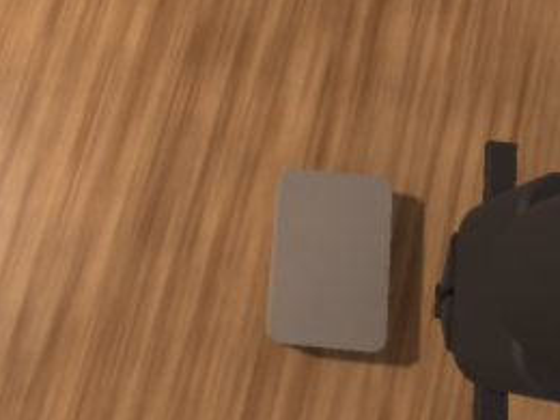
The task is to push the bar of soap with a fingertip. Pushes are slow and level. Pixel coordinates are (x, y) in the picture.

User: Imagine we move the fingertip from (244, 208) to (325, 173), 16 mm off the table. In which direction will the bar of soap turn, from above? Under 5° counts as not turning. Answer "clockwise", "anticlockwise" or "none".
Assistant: clockwise
